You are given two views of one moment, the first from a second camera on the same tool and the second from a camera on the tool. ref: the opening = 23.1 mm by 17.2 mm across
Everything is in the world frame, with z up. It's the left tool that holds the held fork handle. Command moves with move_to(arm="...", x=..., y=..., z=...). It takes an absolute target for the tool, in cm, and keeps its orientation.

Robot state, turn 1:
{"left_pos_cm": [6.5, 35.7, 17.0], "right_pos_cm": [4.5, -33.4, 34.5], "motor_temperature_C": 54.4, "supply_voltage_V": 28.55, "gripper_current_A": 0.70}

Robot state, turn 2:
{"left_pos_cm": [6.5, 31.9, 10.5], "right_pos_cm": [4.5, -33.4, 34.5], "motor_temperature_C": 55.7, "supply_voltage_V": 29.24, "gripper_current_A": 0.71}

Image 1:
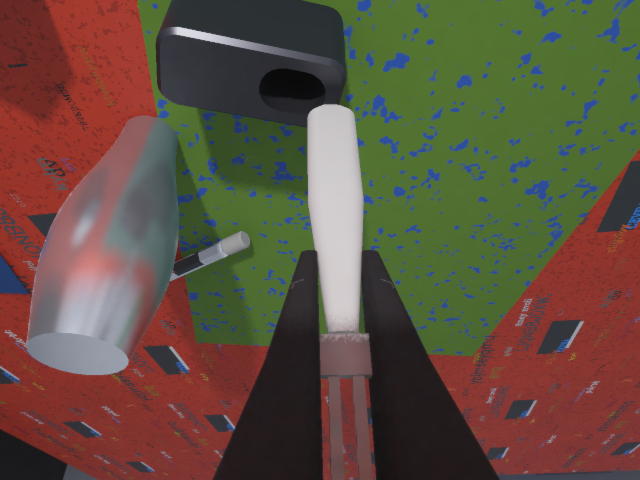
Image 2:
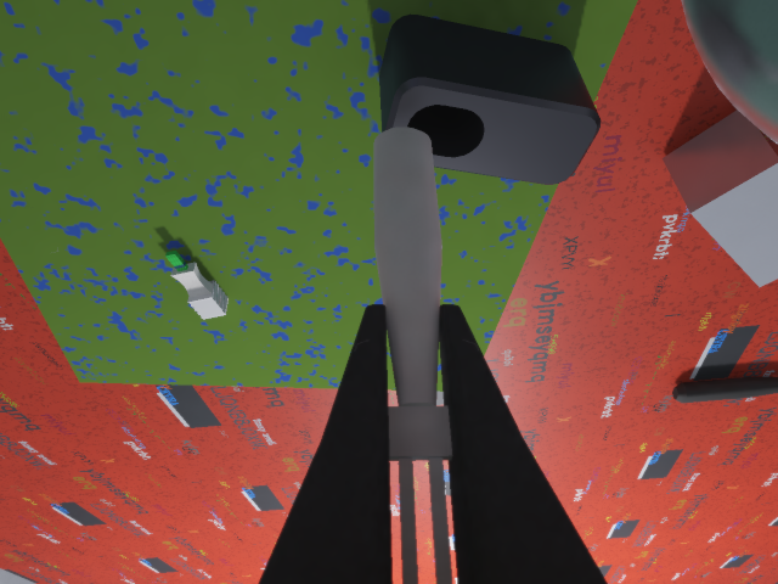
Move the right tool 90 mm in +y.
move_to(arm="right", x=4.5, y=-24.4, z=34.5)
